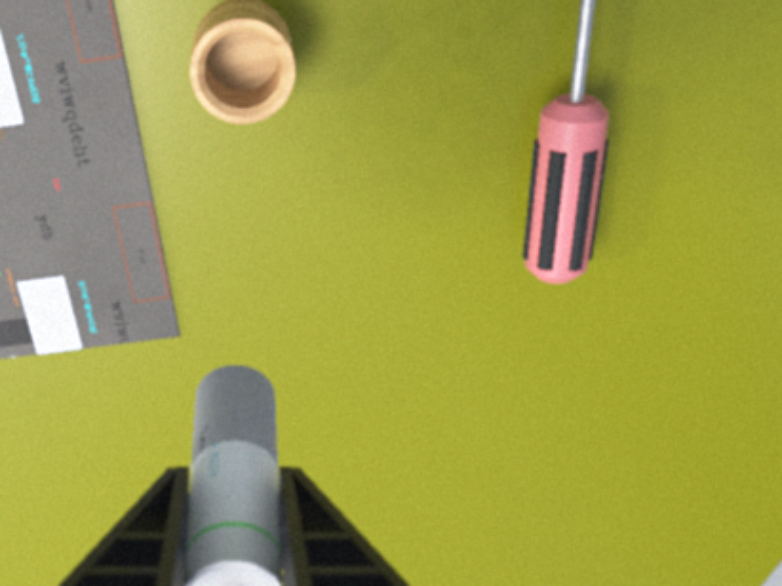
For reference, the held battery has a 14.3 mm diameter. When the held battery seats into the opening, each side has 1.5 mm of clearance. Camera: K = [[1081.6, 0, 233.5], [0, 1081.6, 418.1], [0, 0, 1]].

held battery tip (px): (235, 396)
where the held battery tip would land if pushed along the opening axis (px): (235, 217)
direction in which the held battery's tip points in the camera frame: [0.01, -0.60, 0.80]
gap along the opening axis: 78 mm
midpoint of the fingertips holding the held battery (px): (234, 493)
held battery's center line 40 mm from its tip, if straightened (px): (235, 543)
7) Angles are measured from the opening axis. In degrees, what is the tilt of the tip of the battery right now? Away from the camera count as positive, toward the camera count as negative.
-2°
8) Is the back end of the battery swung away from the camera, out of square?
Yes
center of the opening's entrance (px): (242, 72)
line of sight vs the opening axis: 17°
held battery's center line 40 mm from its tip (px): (233, 550)
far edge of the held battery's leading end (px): (236, 428)
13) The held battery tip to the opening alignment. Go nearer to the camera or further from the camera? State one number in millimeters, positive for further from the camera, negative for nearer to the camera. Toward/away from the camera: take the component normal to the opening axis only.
-35
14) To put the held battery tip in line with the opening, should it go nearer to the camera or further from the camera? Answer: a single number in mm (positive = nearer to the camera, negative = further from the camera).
35
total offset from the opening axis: 35 mm
